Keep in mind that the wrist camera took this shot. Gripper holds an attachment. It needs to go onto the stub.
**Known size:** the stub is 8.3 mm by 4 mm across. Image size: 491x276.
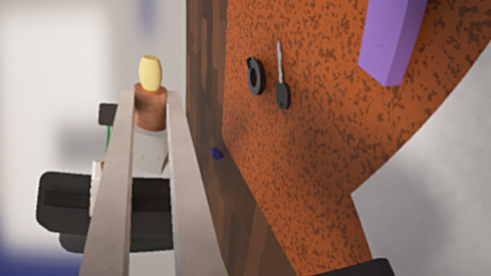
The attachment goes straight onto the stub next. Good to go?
No. Turn the attachment 20 deg counterclockwise, as seen from its back end. Shift the attachment 26 mm left and 4 mm farther from the camera. Then guide it straight on.
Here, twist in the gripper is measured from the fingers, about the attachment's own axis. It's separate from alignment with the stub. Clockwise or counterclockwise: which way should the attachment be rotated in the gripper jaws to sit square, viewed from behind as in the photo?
Counterclockwise
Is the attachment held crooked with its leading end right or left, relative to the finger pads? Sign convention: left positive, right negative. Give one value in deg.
0
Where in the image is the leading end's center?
(150, 163)
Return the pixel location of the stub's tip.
(107, 163)
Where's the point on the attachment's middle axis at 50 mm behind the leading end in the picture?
(150, 97)
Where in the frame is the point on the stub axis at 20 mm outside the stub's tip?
(104, 139)
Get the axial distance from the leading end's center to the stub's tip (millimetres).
2 mm
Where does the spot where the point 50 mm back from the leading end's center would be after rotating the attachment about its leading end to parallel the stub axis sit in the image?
(150, 98)
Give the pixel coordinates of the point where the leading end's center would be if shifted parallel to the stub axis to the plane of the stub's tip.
(150, 165)
